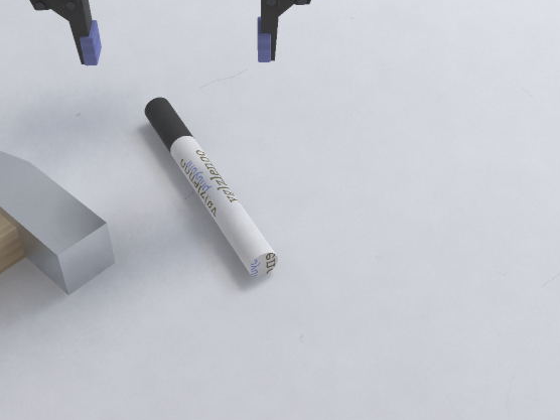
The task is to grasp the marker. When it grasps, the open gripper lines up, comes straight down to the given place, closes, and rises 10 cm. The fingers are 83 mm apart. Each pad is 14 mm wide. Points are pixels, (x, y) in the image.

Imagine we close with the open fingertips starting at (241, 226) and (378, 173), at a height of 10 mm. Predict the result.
A finger hits the marker on the way in.
